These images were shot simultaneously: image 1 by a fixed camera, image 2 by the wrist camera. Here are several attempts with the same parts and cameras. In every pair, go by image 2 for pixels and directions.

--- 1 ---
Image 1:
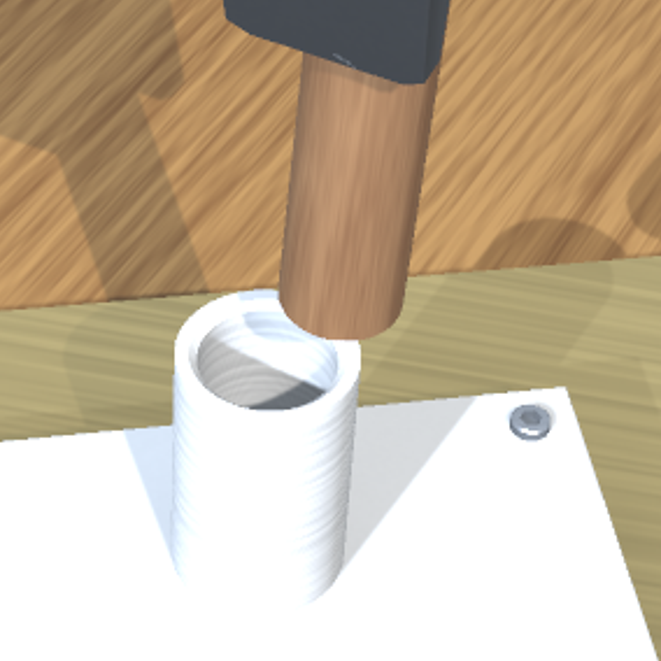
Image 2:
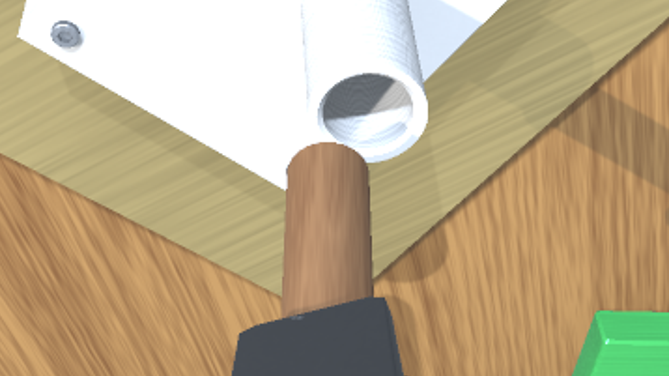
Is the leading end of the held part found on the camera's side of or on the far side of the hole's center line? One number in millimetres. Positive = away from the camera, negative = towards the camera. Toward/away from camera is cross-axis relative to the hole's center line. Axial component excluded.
1.4

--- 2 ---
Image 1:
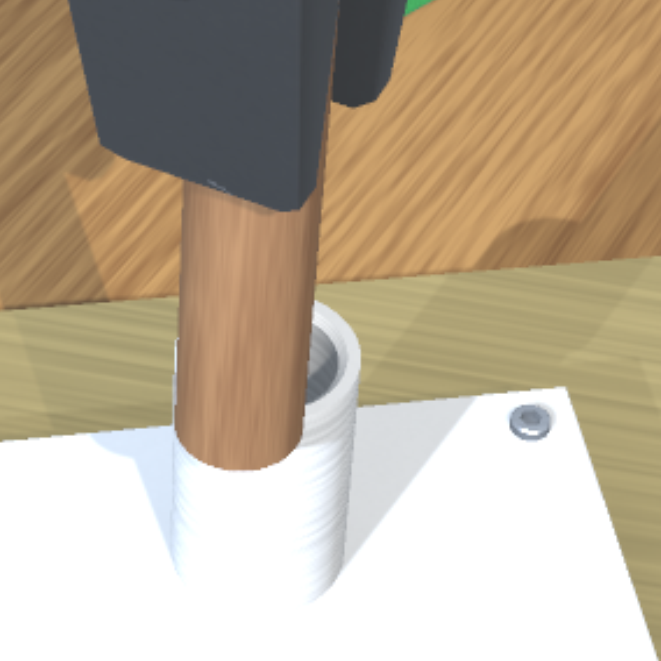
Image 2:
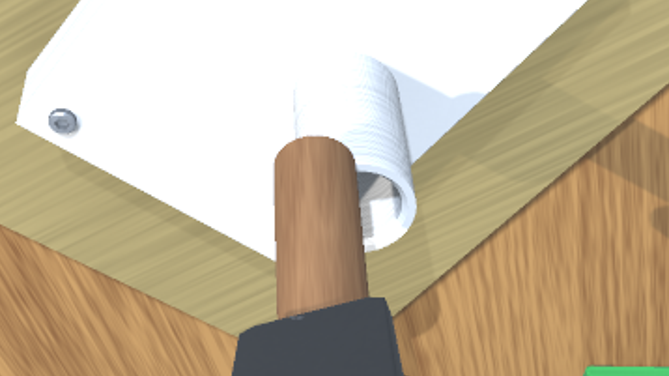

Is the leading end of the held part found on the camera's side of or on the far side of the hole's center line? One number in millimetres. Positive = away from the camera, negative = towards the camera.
-12.0

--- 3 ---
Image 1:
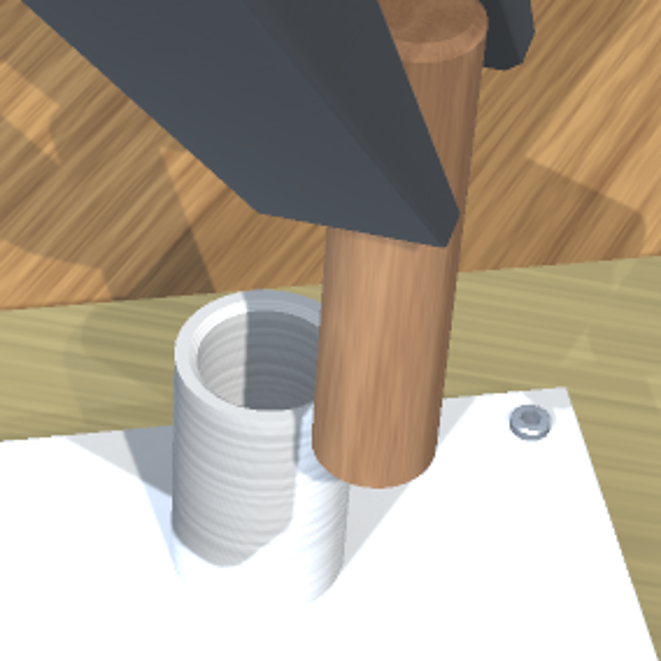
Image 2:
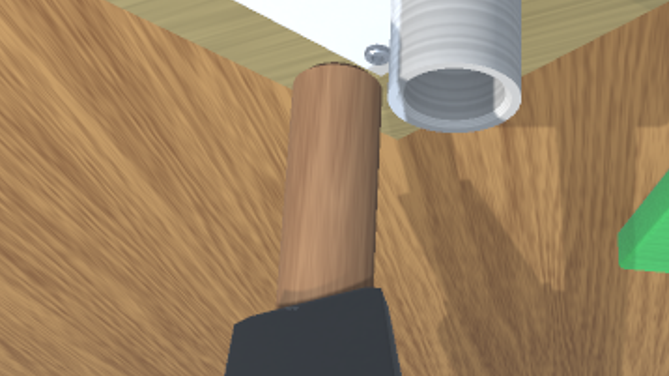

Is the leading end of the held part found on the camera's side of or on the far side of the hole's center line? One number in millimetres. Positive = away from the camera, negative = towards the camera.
-3.3

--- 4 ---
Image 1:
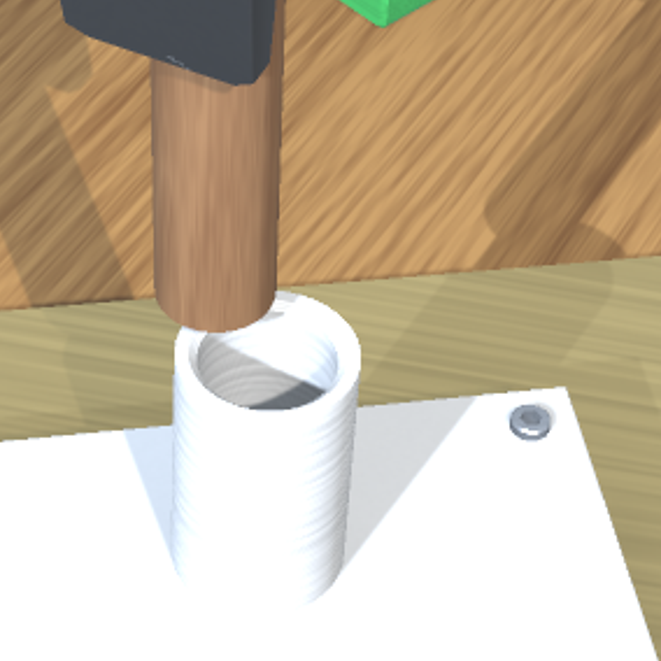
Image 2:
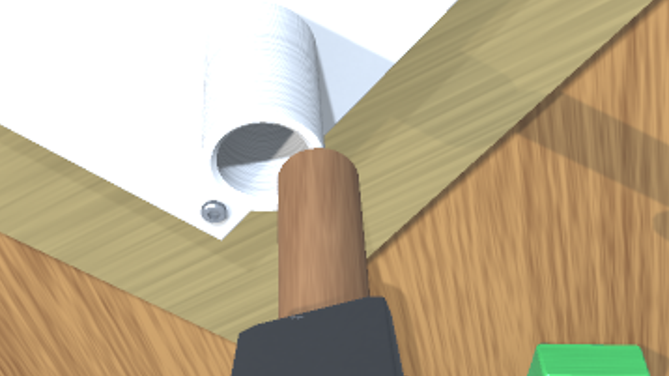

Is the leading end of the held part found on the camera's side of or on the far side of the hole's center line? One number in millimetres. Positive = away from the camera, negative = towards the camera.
0.9

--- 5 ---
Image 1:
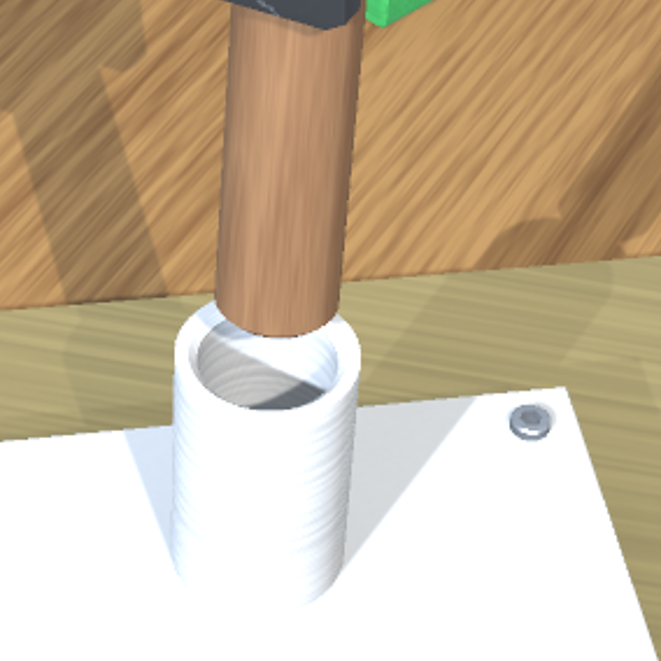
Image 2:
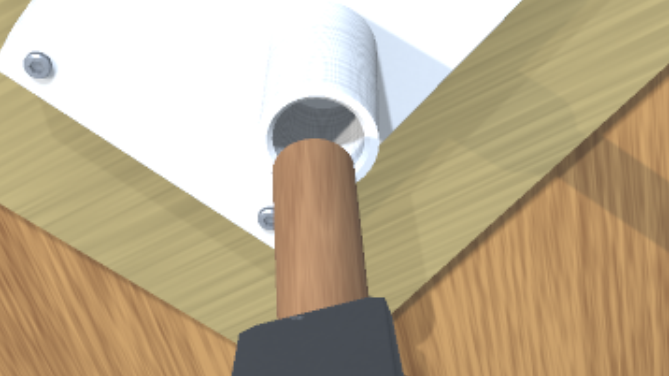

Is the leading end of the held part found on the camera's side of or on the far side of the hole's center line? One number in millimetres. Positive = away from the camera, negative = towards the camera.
0.2

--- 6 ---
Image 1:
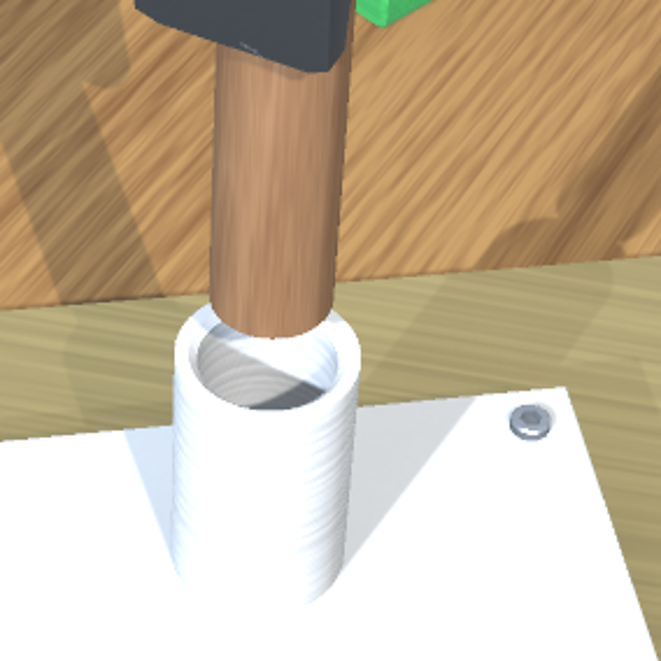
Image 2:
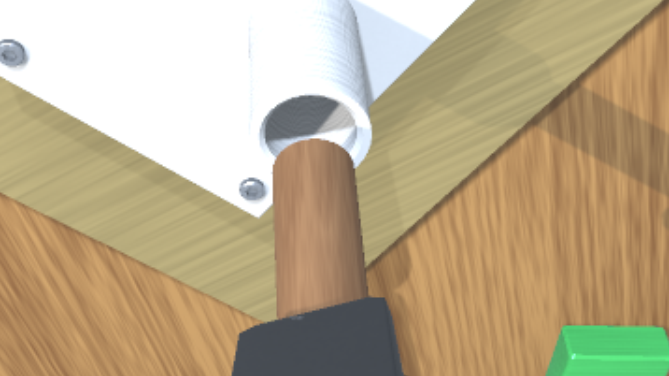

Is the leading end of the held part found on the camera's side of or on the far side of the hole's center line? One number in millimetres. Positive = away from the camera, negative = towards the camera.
0.0
